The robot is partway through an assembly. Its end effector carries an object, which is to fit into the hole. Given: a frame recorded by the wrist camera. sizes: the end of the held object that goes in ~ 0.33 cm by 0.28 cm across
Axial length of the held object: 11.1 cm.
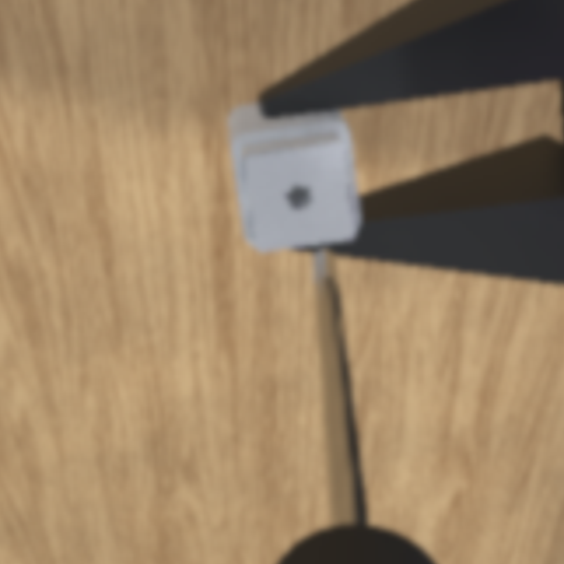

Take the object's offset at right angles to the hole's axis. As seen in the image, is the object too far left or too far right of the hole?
Too far right

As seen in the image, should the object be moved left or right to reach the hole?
Left

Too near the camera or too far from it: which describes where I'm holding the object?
Too far from it.

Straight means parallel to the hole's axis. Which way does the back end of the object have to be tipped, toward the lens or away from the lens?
Away from the lens

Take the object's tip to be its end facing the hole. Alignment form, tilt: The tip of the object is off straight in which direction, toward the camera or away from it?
The tip is off straight by 2° away from the camera.

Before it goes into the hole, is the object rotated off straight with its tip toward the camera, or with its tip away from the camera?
It's rotated with its tip away from the camera.

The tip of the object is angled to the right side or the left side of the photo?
It is angled to the right side.
